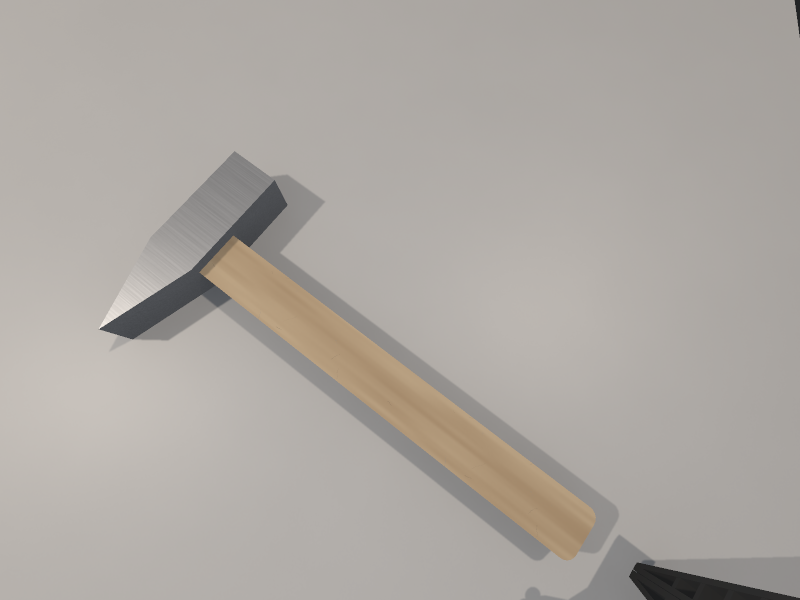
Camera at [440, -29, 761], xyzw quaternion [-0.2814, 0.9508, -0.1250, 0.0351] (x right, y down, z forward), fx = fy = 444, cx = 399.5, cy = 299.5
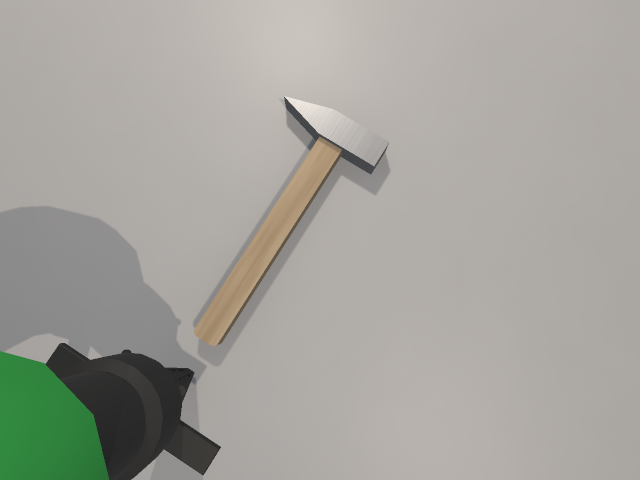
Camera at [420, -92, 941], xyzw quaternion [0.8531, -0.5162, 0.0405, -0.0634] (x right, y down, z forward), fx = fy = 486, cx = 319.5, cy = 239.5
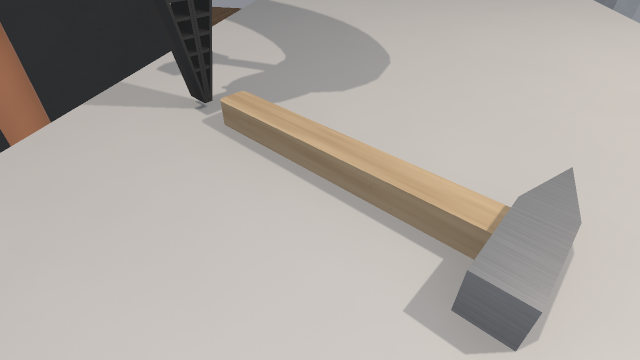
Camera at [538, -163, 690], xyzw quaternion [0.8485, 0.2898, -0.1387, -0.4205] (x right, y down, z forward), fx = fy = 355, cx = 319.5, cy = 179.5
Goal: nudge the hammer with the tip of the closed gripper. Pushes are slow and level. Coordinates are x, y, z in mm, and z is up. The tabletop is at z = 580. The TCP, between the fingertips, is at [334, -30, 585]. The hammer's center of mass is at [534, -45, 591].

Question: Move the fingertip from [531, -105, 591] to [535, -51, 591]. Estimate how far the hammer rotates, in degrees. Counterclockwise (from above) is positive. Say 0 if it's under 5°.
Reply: 0
